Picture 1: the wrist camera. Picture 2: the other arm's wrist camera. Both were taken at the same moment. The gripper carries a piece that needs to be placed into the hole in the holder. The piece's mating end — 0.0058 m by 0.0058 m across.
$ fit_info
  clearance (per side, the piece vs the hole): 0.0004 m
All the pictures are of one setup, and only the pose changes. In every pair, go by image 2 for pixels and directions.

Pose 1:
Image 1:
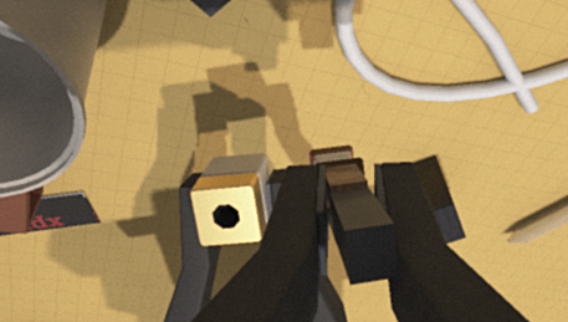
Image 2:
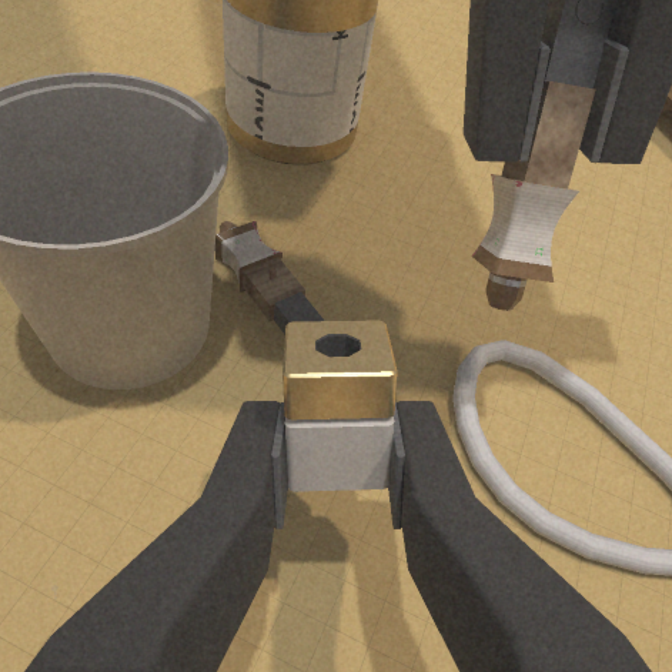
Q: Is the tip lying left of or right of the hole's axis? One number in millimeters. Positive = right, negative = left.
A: 25.9
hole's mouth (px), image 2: (338, 345)
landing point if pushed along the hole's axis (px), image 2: (499, 310)

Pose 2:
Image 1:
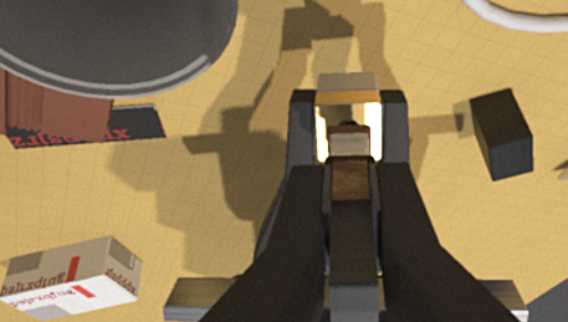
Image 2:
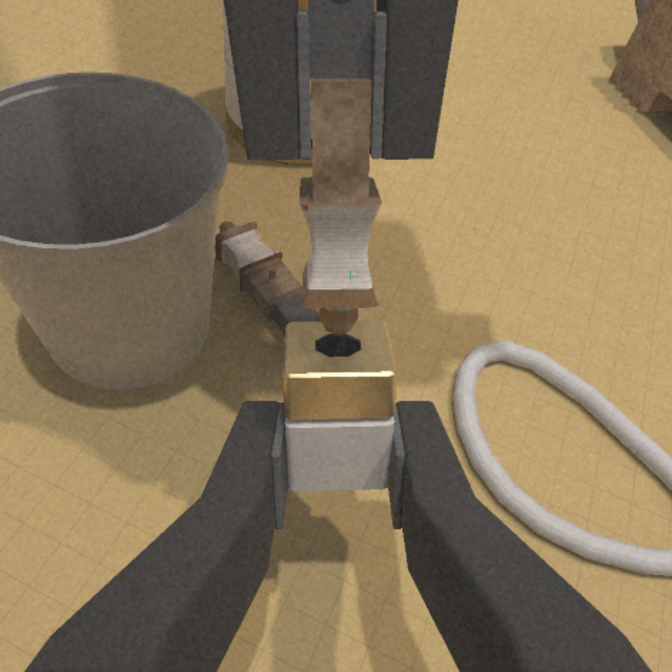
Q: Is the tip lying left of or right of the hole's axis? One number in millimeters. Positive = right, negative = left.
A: 0.0
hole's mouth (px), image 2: (338, 345)
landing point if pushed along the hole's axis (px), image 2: (338, 345)
